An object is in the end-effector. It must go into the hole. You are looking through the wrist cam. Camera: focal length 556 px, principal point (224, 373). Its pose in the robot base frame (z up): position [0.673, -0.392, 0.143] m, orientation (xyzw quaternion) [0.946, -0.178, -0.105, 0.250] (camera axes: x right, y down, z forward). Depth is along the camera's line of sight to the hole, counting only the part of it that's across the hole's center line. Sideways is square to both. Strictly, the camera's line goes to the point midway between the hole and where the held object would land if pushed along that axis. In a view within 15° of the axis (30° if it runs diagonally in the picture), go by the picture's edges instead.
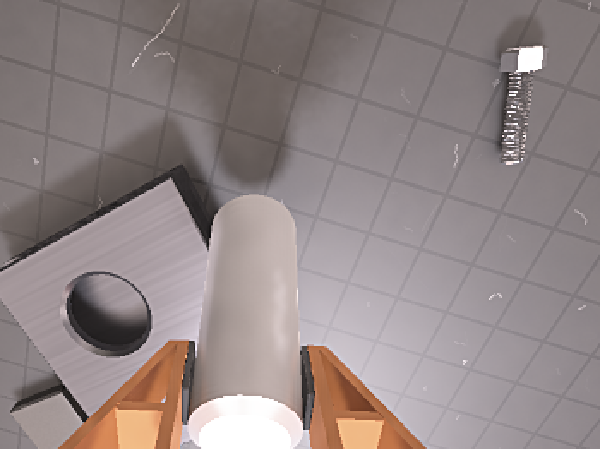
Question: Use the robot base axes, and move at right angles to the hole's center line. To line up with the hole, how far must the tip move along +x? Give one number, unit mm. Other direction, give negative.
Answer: -44.8

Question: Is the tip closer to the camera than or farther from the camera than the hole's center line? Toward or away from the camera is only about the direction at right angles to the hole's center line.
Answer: Closer

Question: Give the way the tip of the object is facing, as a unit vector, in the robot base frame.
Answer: [0.09, 0.32, -0.94]

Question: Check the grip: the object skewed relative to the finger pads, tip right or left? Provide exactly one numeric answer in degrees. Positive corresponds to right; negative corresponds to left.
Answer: 1

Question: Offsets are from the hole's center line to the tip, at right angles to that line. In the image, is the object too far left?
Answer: No

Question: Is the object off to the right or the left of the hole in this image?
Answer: The right

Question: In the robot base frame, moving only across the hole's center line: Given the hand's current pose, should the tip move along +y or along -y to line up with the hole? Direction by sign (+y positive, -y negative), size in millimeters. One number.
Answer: -8.8

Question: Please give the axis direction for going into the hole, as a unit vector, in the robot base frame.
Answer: [0.00, 0.00, -1.00]

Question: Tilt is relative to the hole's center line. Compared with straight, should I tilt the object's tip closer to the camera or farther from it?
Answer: Farther from the camera.

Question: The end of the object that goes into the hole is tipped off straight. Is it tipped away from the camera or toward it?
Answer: toward

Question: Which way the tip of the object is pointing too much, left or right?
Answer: It points too much to the left.

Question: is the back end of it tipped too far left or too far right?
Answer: right

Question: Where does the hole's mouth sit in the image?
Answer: (105, 316)

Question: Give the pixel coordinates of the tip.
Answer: (253, 226)

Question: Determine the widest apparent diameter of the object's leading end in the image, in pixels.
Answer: 65

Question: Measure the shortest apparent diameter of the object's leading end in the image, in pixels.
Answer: 54

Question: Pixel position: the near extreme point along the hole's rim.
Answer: (121, 282)

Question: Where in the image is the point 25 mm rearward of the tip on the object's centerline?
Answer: (250, 302)

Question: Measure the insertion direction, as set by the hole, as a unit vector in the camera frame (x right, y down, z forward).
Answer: [0.11, -0.51, 0.85]

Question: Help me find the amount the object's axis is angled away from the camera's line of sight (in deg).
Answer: 35

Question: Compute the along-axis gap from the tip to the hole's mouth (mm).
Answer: 3.6

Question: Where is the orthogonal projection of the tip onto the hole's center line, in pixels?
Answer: (101, 322)

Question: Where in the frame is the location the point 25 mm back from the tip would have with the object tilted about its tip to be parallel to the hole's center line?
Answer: (244, 265)

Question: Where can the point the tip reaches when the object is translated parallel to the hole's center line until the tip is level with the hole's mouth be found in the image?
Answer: (254, 221)

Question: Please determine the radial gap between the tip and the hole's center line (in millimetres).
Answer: 45.6
